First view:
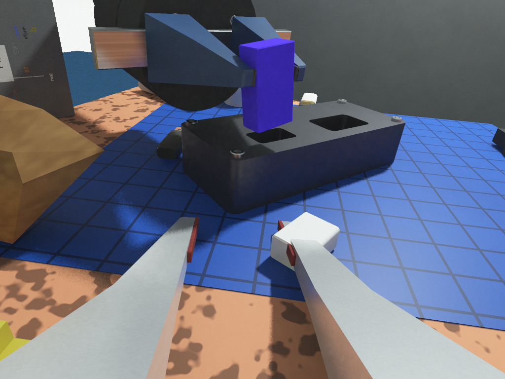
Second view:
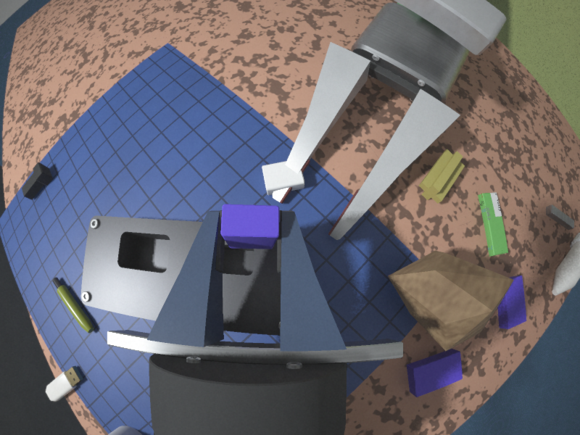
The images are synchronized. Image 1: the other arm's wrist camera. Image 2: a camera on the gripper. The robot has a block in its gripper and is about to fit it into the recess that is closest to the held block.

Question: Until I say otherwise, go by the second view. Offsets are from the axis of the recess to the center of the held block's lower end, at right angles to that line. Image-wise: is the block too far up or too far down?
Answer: Too far up
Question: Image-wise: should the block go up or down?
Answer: Down
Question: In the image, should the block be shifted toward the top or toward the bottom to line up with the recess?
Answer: Toward the bottom
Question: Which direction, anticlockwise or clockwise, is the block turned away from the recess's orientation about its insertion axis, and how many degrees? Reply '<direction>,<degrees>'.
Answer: anticlockwise,3
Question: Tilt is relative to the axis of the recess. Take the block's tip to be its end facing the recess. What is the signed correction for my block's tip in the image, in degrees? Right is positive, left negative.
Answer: 7°
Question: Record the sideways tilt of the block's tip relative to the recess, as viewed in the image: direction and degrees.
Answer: Left, 7°
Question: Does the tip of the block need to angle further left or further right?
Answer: Further right
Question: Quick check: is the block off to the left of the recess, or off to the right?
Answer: It's off to the right.
